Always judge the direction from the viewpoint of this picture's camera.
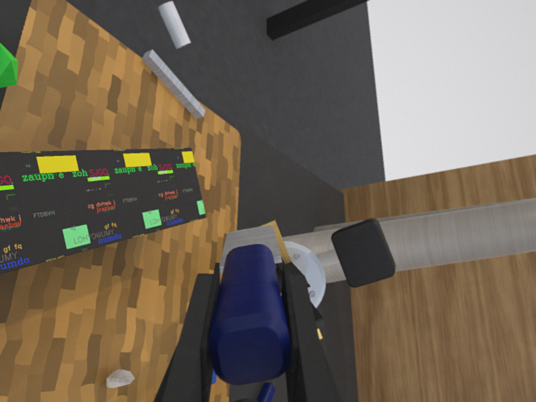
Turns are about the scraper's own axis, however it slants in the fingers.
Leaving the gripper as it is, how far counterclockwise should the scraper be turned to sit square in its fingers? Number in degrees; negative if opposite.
-11
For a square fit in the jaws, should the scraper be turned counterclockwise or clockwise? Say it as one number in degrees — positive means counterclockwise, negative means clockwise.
-11
